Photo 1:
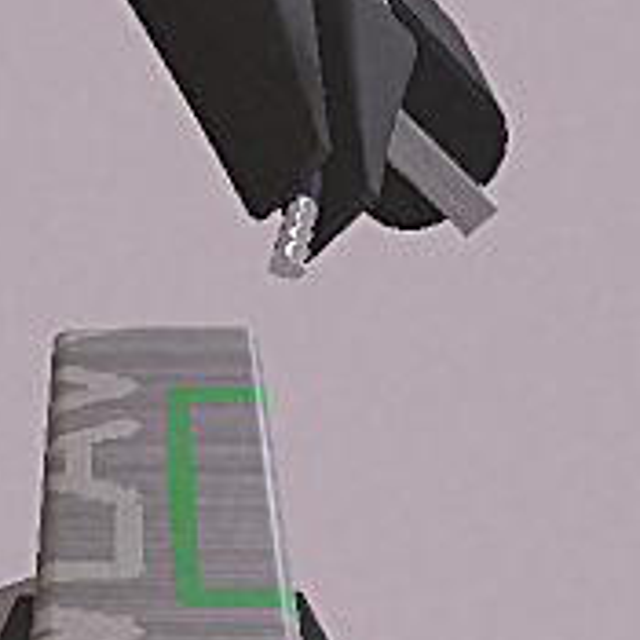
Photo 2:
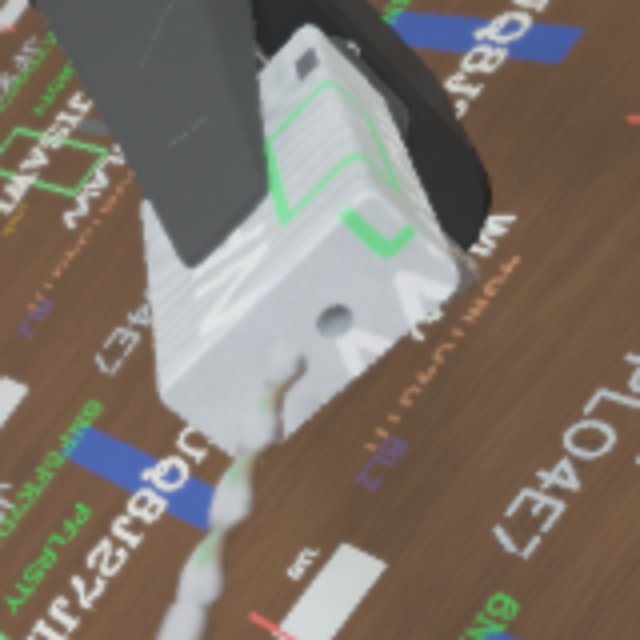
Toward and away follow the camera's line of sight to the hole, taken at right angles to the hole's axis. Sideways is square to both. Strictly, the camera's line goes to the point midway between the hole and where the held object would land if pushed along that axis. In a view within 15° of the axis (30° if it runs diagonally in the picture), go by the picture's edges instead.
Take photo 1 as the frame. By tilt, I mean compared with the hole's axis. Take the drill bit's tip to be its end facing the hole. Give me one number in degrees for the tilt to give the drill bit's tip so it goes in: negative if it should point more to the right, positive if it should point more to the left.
-8°
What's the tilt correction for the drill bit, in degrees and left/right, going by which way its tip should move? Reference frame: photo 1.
8° right
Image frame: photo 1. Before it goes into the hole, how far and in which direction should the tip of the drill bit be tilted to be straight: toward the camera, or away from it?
19° away from the camera
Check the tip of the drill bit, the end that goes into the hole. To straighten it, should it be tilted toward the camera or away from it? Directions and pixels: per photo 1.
Away from it
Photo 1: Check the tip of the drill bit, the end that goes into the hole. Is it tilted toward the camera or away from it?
Toward the camera
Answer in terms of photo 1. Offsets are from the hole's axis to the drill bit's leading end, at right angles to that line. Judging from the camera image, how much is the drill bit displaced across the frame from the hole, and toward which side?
15.2 mm toward the right
